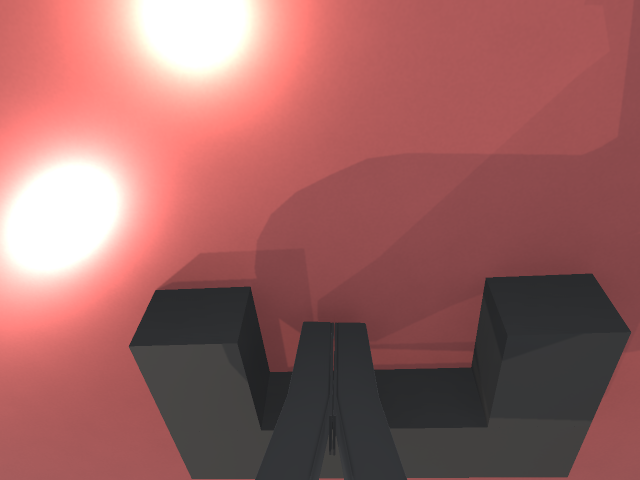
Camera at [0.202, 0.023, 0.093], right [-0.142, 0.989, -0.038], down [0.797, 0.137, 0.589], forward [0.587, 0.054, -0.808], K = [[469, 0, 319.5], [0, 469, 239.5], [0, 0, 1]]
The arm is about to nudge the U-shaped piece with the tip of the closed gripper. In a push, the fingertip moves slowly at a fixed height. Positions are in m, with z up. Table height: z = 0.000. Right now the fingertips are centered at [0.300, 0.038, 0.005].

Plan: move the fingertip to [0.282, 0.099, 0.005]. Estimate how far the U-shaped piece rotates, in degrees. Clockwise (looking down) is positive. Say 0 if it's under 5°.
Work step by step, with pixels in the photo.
The push goes from [334, 342] to [575, 325].
In the photo, it goes mostly right.
The center of mass is at [370, 400]. Projected to the push's height, it's at [369, 386].
The push's line passes above the center of mass.
Pushing right, above the center of mass, turns it clockwise.
Answer: 9
